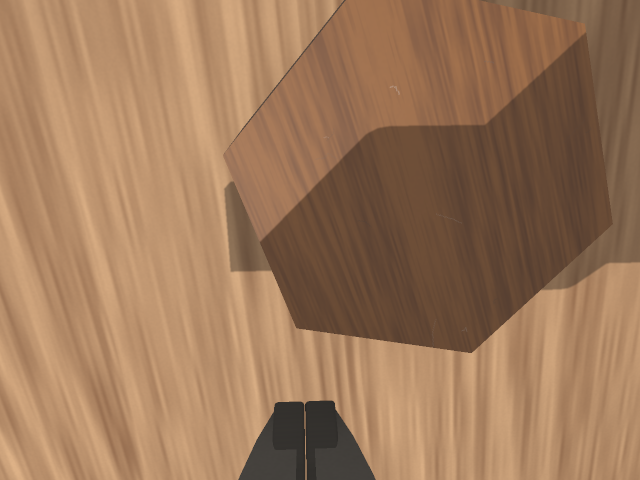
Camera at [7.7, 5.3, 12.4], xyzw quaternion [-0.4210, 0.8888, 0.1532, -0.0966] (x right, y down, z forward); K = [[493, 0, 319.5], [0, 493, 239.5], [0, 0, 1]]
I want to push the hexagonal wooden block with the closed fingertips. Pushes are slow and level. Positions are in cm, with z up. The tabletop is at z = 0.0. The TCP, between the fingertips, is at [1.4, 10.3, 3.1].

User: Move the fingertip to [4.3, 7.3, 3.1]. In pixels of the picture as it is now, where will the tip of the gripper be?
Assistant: [326, 255]

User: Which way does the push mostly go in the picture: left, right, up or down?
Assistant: up

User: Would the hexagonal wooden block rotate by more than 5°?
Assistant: Yes.

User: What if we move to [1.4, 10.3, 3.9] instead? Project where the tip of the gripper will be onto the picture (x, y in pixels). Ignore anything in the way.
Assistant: [305, 445]

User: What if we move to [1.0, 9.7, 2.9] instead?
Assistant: [335, 409]
